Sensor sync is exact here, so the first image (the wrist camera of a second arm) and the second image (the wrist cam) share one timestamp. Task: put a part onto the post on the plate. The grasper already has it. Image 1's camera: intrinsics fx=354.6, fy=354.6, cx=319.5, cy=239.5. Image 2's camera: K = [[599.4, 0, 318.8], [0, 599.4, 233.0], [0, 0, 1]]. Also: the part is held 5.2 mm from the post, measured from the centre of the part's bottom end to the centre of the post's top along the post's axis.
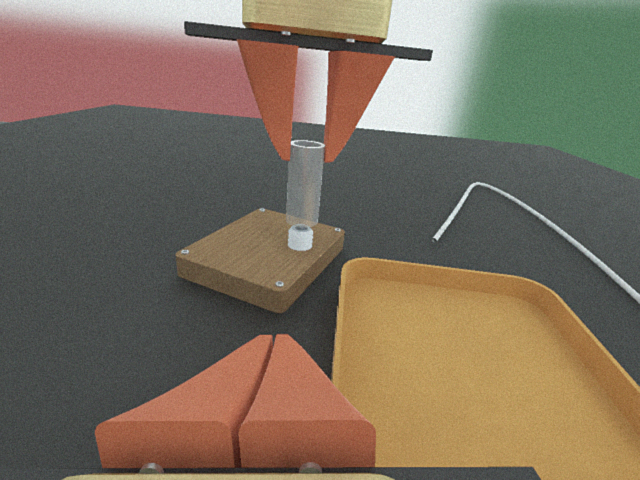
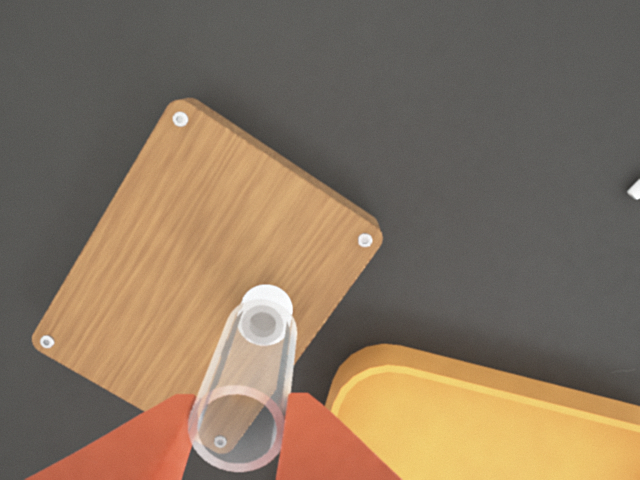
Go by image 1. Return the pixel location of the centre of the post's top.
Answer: (301, 228)
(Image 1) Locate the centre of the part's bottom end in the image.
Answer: (301, 221)
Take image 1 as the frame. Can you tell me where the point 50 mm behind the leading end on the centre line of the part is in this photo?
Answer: (307, 147)
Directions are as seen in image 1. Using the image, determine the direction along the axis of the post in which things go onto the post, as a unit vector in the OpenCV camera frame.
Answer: [-0.09, 0.89, 0.44]
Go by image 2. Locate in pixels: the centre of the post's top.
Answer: (262, 324)
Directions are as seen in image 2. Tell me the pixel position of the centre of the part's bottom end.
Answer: (261, 331)
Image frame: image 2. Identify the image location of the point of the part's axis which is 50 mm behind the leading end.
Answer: (238, 424)
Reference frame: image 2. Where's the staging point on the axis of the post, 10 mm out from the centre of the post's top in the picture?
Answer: (259, 338)
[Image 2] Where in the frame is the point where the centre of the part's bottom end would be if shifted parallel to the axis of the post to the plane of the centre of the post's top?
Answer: (263, 324)
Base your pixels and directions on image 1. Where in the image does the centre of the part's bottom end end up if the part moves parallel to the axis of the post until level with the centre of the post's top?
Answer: (301, 228)
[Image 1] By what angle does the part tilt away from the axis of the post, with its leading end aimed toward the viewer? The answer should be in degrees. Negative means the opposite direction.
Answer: 0
